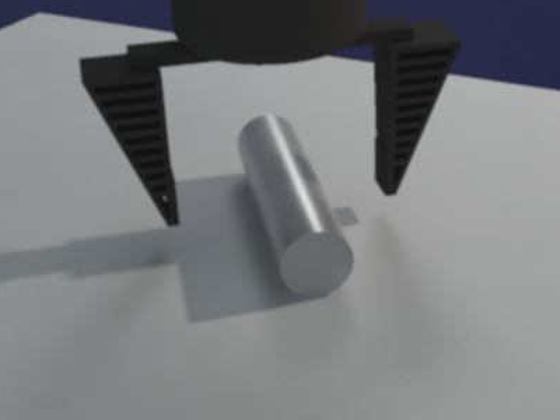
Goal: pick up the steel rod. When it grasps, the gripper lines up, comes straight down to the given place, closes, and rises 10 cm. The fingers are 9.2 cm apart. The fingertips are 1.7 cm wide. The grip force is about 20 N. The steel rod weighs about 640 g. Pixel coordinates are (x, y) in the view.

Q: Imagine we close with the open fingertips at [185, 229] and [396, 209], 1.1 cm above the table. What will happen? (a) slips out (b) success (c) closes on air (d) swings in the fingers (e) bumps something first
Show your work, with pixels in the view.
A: Way in: clear.
The fingers overlap it by 1.9 cm from their tips.
Width at the pads: 3.0 cm
Once gripped, the pads press on it head-on.
Weight: about 640 g
Center of mass: [289, 197], 1.4 cm horizontally from the middle of where it's gripped
The pads can hold that.
Answer: b
